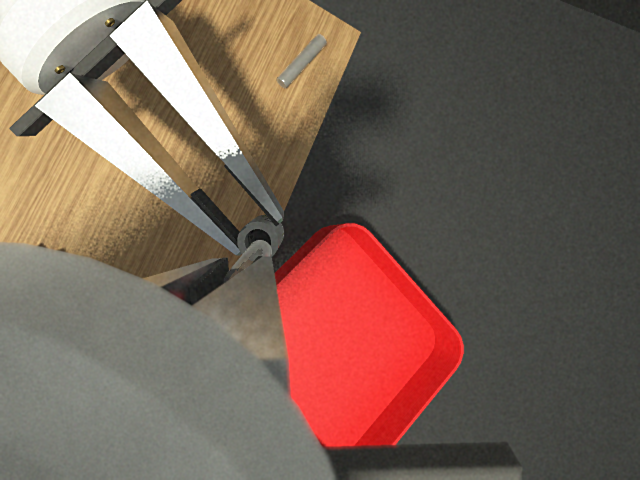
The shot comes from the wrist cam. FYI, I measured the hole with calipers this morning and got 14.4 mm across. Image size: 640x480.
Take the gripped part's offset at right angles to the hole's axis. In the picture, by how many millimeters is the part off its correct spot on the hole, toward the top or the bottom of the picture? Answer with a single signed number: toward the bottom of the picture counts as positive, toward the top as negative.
+3.0 mm

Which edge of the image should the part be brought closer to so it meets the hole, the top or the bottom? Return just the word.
top

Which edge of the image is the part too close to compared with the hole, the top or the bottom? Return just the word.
bottom

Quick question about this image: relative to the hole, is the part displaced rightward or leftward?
It's displaced rightward.
